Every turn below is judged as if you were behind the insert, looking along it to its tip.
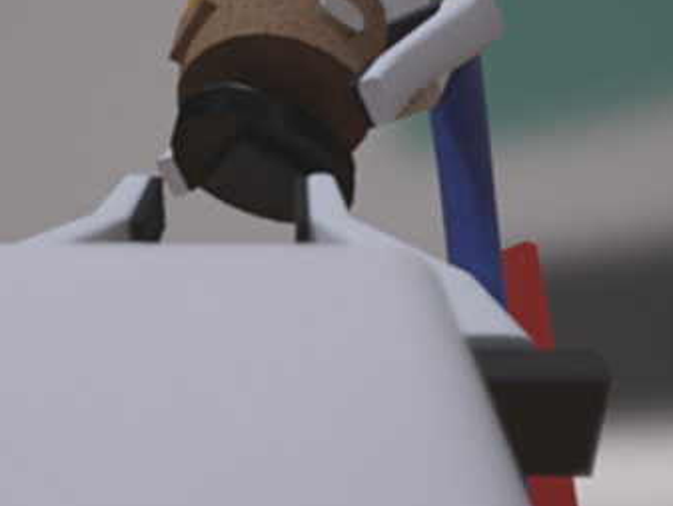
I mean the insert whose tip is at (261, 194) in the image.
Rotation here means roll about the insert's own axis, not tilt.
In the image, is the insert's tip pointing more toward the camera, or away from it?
toward

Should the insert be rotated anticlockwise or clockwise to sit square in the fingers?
anticlockwise
